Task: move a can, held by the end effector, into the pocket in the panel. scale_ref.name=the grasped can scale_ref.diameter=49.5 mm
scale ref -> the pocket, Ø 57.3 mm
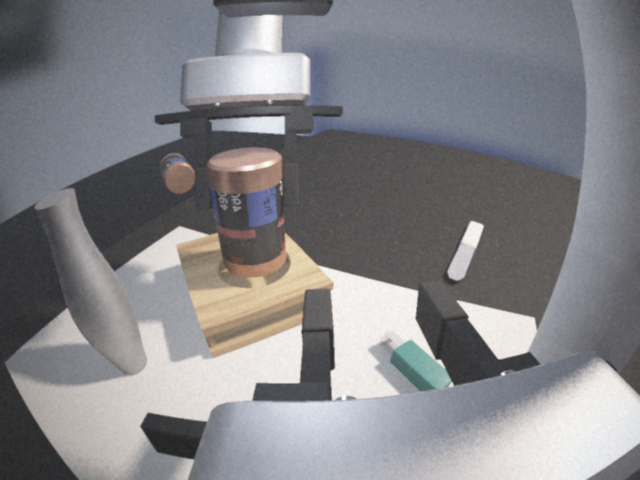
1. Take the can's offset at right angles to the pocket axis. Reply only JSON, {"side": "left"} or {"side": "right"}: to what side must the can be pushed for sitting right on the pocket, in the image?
{"side": "left"}
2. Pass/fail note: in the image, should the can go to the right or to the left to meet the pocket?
To the left
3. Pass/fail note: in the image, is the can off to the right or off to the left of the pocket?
Off to the right
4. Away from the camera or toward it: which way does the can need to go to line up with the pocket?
away
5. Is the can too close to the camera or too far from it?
Too close
